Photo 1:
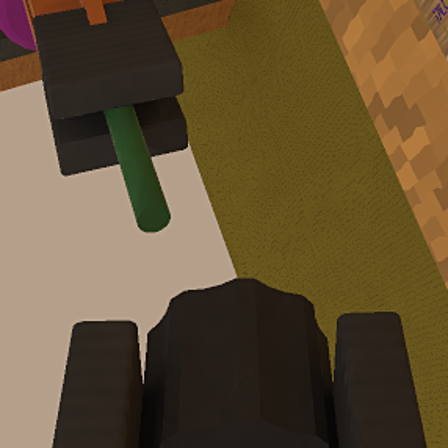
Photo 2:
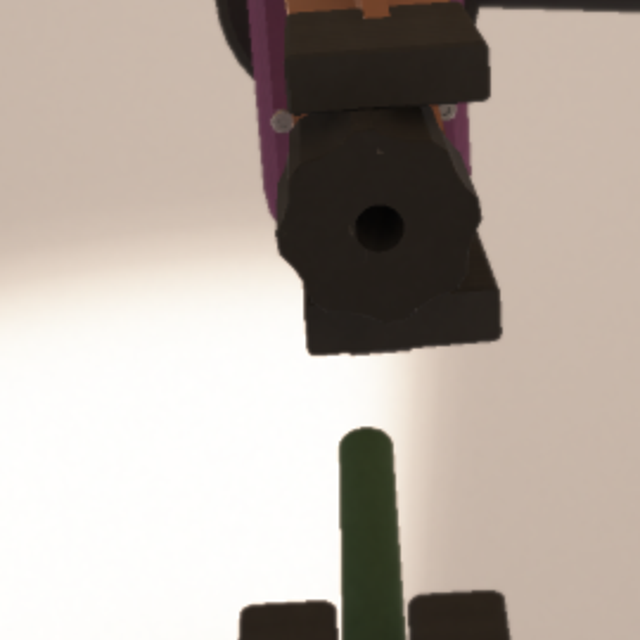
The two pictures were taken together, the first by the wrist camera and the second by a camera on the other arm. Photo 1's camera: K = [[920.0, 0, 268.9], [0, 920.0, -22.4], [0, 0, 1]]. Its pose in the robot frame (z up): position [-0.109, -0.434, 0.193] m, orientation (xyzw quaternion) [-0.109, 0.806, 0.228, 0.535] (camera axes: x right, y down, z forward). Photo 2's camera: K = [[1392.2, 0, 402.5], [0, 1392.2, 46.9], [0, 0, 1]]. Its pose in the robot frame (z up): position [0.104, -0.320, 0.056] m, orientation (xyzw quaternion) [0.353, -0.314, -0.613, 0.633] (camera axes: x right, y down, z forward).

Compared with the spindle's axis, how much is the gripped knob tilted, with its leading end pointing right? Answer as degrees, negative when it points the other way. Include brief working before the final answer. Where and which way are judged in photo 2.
Leading end at (379, 228)
20 mm back along its center line: (370, 178)
If it were straight, that would be at (373, 140)
The difference has a component of 4.9 px left
At about 7.45 px/mm, that's 4.9 / 7.45 = 0.7 mm
Its tail end leans asin(0.7 / 20) = 2° that way, so its leading end points right
Final answer: 2

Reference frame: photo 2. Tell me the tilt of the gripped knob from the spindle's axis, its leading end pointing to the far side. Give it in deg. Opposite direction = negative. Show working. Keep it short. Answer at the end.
Leading end at (379, 228)
20 mm back along its center line: (370, 178)
If it were straight, that would be at (373, 140)
The difference has a component of 34.5 px to the far side
At about 6.26 px/mm, that's 34.5 / 6.26 = 5.5 mm
Its tail end leans asin(5.5 / 20) = 16° that way, so its leading end points to the near side
Final answer: -16

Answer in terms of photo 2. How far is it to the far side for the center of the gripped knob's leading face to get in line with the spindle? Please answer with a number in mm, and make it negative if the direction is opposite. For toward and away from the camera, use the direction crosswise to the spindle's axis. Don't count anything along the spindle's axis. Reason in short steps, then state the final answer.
Photo 2: leading end at (379, 228), spindle at (365, 447)
Photo 1: leading end at (237, 339), spindle at (154, 219)
Let g be the gap along the axis, d the offset away from photo 2's camera, and s the offset to the right in photo 2
s ≈ 2.8 mm
In photo 2 it looks 25.3 mm out along the axis: 0.7 g - 0.71 d + 0.01 s = 25.3
In photo 1 it looks 5.9 mm across the axis (right is positive): -0.99 d + 0.17 s = 5.9
Solving: g = 30.5 mm, d = -5.5 mm
Final answer: 5.5
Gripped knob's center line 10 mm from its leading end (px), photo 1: (238, 404)
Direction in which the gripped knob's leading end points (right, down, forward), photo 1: [-0.04, -0.50, 0.87]
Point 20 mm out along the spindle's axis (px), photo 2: (360, 322)
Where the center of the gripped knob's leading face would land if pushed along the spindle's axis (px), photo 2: (391, 405)
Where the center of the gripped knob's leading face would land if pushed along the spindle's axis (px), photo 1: (185, 199)

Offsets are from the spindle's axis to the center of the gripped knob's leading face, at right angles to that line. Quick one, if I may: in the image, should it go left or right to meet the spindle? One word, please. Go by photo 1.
left

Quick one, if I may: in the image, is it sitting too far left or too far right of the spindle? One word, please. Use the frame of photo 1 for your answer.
right
